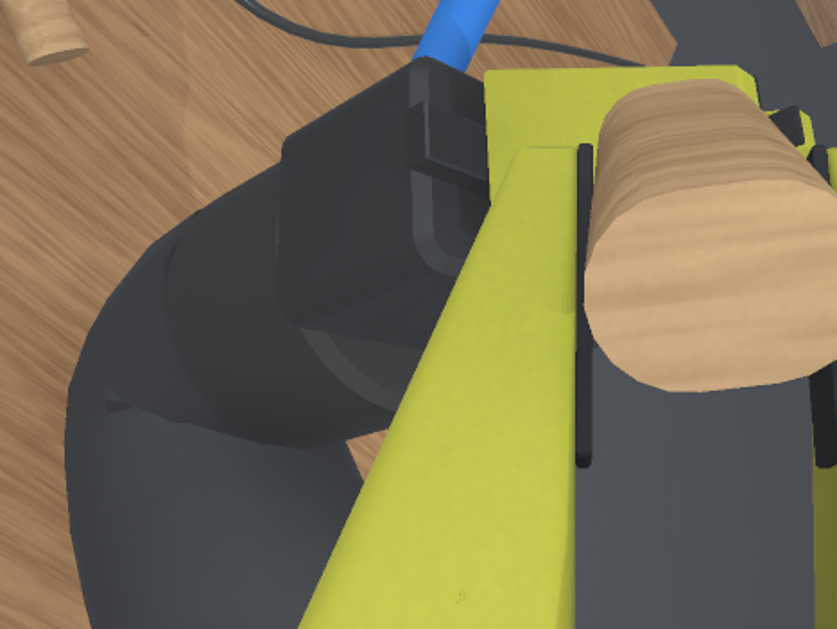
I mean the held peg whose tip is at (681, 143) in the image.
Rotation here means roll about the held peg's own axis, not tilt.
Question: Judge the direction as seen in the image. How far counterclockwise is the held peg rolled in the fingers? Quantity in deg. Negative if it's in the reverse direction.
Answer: 8
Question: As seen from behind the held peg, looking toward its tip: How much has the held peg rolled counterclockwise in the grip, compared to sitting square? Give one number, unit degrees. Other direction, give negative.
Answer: 8
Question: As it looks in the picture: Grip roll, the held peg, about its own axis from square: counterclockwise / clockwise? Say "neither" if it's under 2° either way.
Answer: Counterclockwise
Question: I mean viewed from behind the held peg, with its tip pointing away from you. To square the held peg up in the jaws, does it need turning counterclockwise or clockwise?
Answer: Clockwise
